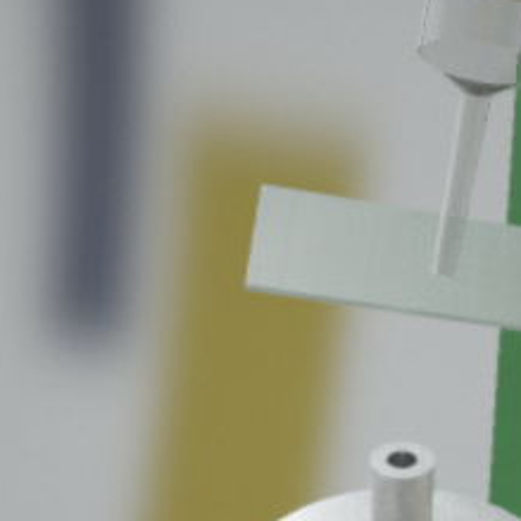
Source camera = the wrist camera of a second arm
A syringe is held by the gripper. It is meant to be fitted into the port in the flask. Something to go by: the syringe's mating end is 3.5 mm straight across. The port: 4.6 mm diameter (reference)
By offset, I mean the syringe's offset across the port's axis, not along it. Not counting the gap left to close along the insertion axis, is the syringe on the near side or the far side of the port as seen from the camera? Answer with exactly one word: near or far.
near
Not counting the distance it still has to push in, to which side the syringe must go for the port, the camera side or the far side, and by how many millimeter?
To the far side, 2.5 mm.
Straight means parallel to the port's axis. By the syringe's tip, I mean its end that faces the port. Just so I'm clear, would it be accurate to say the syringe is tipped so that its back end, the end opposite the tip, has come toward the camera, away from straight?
No
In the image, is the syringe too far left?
No
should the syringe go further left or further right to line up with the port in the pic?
further left
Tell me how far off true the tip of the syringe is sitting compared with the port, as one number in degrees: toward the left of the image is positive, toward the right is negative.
10°
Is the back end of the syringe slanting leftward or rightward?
It slants rightward.
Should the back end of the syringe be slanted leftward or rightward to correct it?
It should be slanted leftward.
